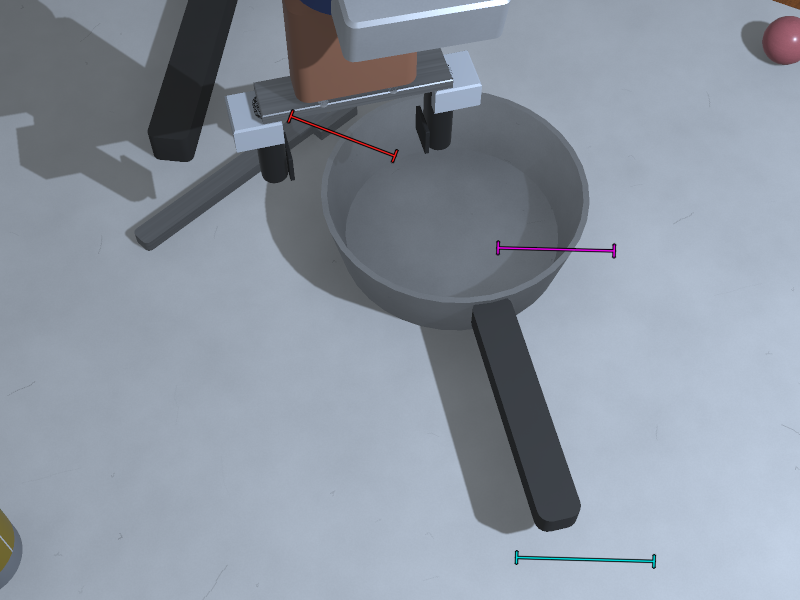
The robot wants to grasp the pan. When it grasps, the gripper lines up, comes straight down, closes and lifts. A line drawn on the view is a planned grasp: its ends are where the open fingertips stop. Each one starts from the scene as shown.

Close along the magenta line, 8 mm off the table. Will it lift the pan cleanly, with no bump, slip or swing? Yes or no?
No

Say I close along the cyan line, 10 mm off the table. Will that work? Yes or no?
No

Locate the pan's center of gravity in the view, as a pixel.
(456, 231)
